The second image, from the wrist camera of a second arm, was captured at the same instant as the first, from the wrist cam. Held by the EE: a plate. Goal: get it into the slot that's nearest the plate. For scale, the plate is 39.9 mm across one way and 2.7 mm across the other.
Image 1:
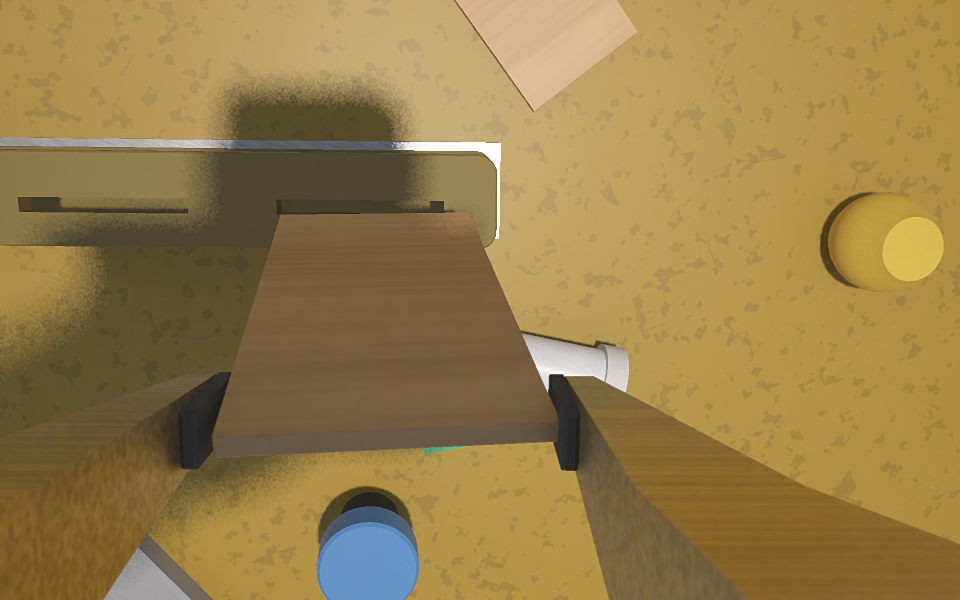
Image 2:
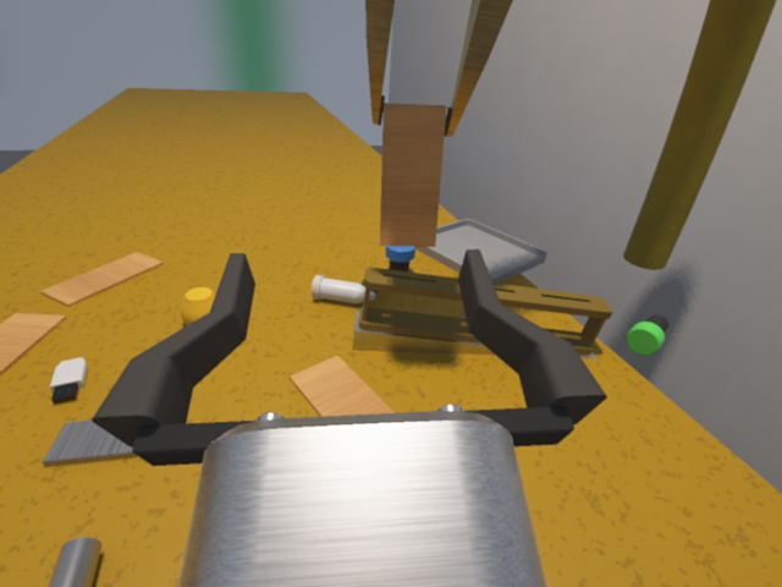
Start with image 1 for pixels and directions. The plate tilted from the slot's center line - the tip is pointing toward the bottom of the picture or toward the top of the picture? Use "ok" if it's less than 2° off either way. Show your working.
Tip at (375,219)
50 mm back along its center line: (381,304)
If it were straight, that would be at (343,251)
The difference has a component of 55.0 px toward the bottom of the picture
At about 6.19 px/mm, that's 55.0 / 6.19 = 8.9 mm
Its back end leans asin(8.9 / 50) = 10° that way, so its tip points toward the top of the picture
Answer: Up

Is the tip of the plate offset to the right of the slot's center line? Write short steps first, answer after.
Tip at (375,219), slot at (360,207)
Gap along the axis ≈ 25.8 mm
Pushed straight in, it lands at (386,208)
Its miss has a component of 26.2 px to the right
Scale that way ≈ 4.1 px/mm
Offset = 26.2 / 4.1 = 6.4 mm
Answer: Yes

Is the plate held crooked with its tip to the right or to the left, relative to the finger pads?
Left

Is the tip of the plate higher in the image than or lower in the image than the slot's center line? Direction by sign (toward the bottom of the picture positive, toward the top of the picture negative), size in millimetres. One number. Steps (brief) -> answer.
Tip at (375,219), slot at (360,207)
Gap along the axis ≈ 25.8 mm
Pushed straight in, it lands at (386,208)
Its miss has a component of 1.3 px toward the bottom of the picture
Scale that way ≈ 4.1 px/mm
Offset = 1.3 / 4.1 = 0.3 mm
Answer: 0.3

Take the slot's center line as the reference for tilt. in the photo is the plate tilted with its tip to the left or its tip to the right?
left

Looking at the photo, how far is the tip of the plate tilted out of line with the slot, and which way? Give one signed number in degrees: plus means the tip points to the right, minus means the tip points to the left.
-6°

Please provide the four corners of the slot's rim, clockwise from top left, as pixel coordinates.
(276,199), (444,200), (444,215), (276,214)

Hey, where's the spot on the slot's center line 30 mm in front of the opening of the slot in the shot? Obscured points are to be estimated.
(343,220)

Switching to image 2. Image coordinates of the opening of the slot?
(409,278)

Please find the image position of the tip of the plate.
(407,246)

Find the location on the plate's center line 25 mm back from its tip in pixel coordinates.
(409,211)

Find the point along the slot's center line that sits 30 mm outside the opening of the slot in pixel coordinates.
(417,242)

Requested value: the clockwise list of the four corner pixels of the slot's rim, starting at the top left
(382,273), (436,280), (436,282), (382,276)

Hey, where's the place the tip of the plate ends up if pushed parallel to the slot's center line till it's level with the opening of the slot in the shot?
(401,277)

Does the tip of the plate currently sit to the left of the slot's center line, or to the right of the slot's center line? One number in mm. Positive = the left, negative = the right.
6.4
